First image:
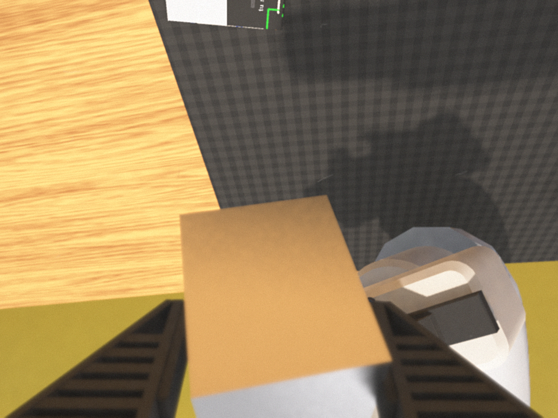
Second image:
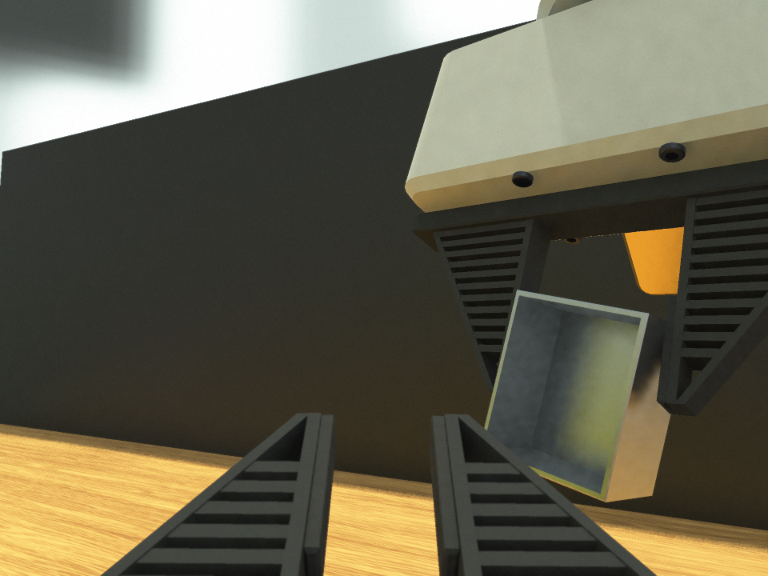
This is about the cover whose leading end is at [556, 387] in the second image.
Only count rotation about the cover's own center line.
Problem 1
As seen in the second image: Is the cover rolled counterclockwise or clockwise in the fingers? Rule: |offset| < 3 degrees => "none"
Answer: clockwise

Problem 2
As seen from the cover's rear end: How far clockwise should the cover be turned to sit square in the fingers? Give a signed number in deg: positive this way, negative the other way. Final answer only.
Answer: 11.4

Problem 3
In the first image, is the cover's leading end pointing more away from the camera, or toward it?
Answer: away
